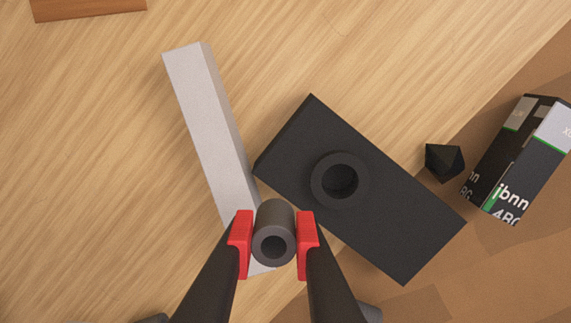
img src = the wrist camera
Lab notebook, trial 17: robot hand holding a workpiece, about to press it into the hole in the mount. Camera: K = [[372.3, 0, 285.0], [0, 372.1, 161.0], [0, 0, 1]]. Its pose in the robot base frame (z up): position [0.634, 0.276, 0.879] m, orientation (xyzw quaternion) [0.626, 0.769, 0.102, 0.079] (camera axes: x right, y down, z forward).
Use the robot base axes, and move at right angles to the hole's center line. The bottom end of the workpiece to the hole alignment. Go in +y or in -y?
+y
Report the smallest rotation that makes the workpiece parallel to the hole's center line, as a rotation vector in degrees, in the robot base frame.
[0, 0, 0]
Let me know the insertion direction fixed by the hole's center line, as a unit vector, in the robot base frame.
[0.00, 0.00, -1.00]
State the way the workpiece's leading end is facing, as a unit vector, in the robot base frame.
[0.00, 0.00, -1.00]
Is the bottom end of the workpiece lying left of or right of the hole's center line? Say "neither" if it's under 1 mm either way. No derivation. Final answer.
Left
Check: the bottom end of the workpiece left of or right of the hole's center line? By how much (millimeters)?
Left, 30.9 mm
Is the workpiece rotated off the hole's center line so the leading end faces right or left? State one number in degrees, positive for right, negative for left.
0.0
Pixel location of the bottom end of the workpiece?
[275, 216]
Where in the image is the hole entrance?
[340, 181]
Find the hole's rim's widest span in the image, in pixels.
37 px
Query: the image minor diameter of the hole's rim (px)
35 px
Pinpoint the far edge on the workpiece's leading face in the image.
[279, 233]
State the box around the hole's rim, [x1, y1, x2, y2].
[321, 163, 358, 199]
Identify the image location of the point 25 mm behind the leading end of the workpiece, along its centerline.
[273, 245]
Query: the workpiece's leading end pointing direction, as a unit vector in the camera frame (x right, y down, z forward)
[-0.01, -0.26, 0.97]
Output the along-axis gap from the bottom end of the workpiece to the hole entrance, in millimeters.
27.4 mm
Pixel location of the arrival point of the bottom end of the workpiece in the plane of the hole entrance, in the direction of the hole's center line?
[276, 193]
